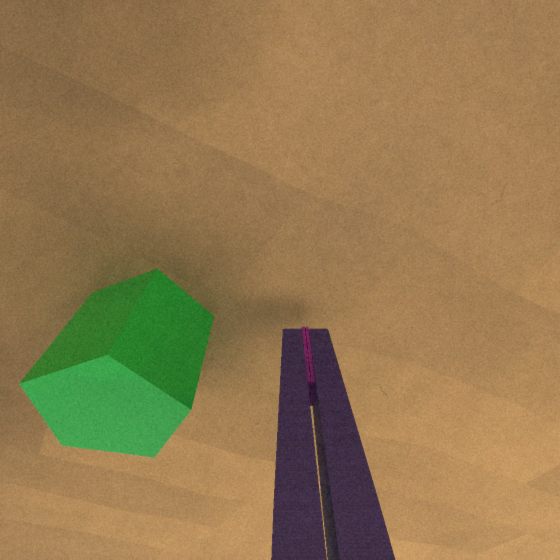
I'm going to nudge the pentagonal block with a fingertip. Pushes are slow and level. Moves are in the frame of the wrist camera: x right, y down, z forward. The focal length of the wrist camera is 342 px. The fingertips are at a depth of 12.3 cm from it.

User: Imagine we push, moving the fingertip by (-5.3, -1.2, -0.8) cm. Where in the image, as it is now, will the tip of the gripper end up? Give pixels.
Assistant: (149, 305)

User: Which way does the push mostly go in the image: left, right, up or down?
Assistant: left

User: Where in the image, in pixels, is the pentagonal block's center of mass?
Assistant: (134, 359)

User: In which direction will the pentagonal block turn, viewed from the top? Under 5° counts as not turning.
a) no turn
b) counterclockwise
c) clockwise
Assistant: b

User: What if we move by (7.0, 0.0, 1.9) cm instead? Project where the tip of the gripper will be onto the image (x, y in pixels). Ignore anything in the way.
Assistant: (469, 330)

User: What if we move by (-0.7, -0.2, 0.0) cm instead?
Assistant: (284, 331)
